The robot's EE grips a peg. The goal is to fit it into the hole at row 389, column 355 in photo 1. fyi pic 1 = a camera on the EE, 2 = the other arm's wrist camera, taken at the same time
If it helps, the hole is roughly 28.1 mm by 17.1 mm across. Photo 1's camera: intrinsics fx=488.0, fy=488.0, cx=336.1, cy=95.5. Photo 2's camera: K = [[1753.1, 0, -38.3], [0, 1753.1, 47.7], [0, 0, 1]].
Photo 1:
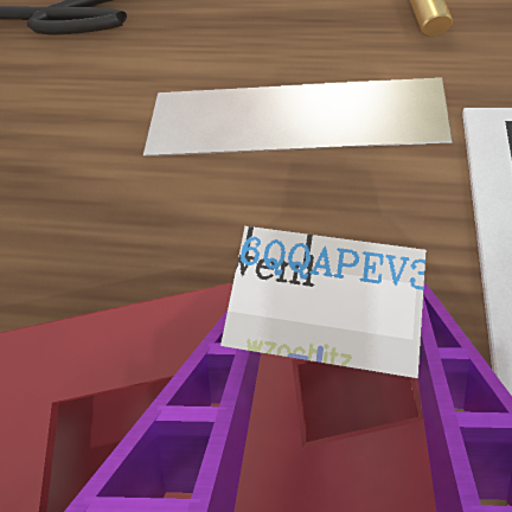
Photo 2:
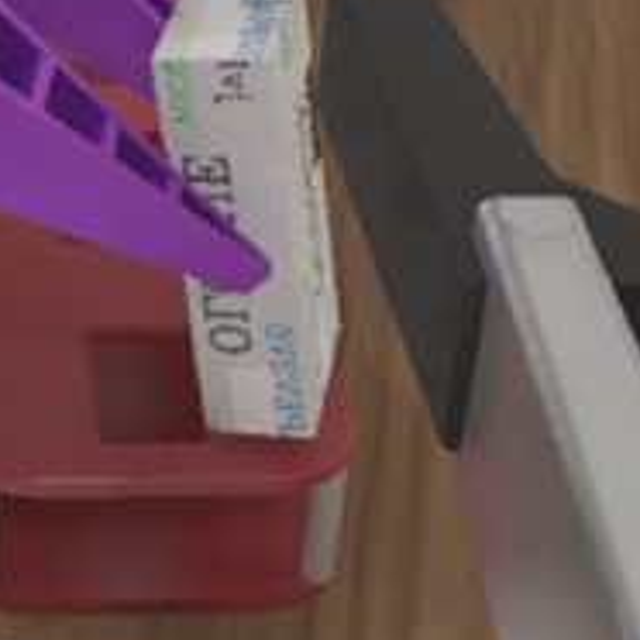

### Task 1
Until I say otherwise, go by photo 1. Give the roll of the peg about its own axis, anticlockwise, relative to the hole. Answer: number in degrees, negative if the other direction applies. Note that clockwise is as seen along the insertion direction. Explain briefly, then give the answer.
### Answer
Across its tip, its midline runs from (345, 334) to (353, 267)
Matched to the hole, that would run from (355, 333) to (343, 268)
So it's rolled about 19° clockwise
Answer: -19

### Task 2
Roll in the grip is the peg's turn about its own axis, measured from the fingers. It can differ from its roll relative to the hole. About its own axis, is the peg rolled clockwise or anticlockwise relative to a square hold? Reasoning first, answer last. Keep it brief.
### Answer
Across its tip, its midline runs from (345, 334) to (353, 267)
Square in the fingers, that would run from (349, 334) to (349, 267)
So it's rolled about 7° clockwise
Answer: Clockwise

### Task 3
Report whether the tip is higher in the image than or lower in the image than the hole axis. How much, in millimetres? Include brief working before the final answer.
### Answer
Tip at (349, 300), hole at (355, 389)
Gap along the axis ≈ 2.8 mm
Pushed straight in, it lands at (350, 302)
Its miss has a component of 86.9 px toward the top of the picture
Scale that way ≈ 4.22 px/mm
Offset = 86.9 / 4.22 = 20.6 mm
Answer: 20.6 mm higher

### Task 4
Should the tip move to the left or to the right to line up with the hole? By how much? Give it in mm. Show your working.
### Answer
Tip at (349, 300), hole at (355, 389)
Gap along the axis ≈ 2.8 mm
Pushed straight in, it lands at (350, 302)
Its miss has a component of 4.1 px to the left
Scale that way ≈ 3.79 px/mm
Offset = 4.1 / 3.79 = 1.1 mm
Answer: 1.1 mm right

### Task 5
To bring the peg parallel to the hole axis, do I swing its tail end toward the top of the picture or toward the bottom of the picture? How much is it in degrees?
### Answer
11° up

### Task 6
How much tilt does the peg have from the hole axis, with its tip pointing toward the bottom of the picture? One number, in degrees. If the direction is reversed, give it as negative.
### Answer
-11
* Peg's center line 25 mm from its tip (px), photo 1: (343, 299)
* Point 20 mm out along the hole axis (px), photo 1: (350, 384)
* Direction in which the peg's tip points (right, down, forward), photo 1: [0.08, 0.39, 0.92]
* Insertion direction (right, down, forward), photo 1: [0.08, 0.55, 0.83]
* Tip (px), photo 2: (275, 376)
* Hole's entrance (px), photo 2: (147, 381)
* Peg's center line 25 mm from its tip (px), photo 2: (259, 250)
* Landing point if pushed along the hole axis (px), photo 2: (273, 390)

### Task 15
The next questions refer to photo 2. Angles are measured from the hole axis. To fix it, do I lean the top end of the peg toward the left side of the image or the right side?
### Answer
Right side
